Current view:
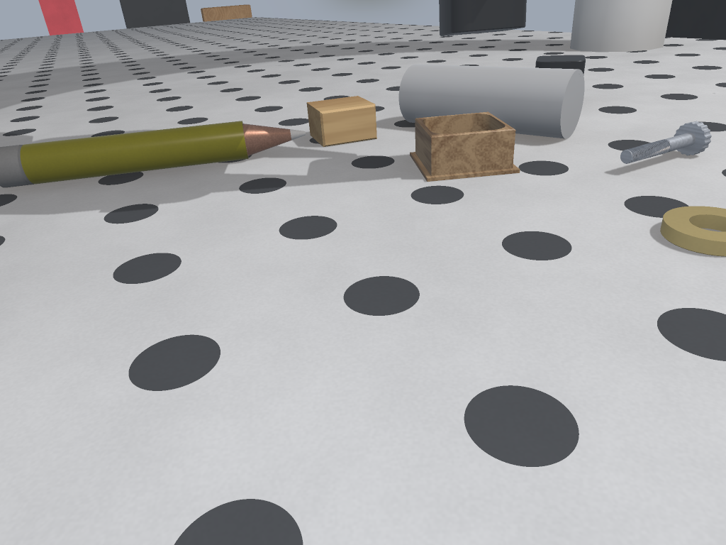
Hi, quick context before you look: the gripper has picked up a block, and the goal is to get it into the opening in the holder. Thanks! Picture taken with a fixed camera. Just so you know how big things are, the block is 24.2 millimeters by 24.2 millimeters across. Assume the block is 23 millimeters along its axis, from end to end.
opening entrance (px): (462, 123)
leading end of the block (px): (480, 31)
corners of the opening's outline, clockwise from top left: (419, 118), (486, 112), (510, 128), (434, 135)
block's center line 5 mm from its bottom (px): (480, 15)
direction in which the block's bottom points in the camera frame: [0.08, 0.92, 0.38]
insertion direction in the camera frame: [0.06, 0.87, 0.48]
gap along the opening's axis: 32 mm
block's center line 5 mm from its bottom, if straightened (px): (481, 15)
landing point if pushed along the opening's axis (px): (476, 127)
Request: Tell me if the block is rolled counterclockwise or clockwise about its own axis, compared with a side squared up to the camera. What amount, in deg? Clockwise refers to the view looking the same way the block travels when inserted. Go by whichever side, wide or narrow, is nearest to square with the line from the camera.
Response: 17 degrees counterclockwise
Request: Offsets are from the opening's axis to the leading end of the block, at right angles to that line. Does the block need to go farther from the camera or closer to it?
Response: Farther from the camera, by 8 mm.
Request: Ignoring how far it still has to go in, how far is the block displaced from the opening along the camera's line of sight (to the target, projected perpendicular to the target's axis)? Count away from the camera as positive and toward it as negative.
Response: -8 mm
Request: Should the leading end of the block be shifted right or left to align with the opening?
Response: left
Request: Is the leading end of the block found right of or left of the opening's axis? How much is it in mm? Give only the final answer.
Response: 5 mm right
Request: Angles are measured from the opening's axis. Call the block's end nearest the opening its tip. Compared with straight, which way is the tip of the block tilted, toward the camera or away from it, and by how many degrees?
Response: Toward the camera, 6°
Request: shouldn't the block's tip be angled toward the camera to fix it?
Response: no
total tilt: 7 degrees
